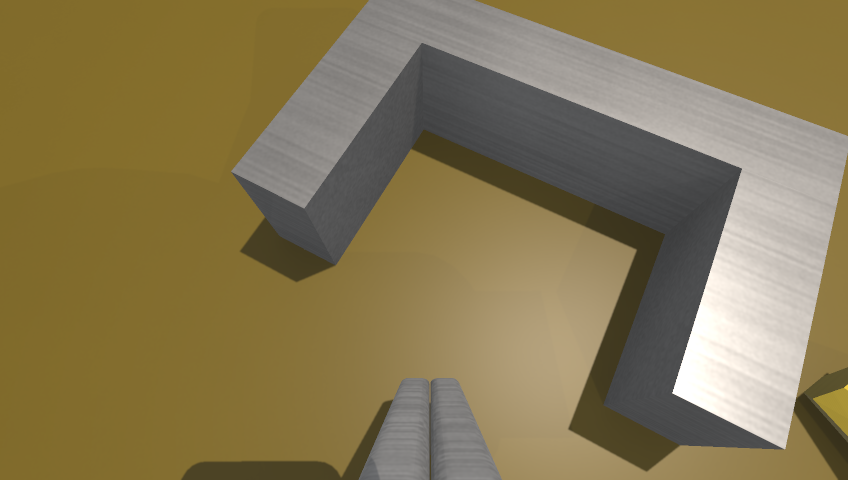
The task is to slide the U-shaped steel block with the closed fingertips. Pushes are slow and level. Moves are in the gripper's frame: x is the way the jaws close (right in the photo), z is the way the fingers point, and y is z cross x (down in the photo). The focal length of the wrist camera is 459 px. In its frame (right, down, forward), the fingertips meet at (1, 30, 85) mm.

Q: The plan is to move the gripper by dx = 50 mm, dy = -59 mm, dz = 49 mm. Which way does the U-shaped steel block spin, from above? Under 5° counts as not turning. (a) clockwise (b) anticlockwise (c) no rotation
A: b
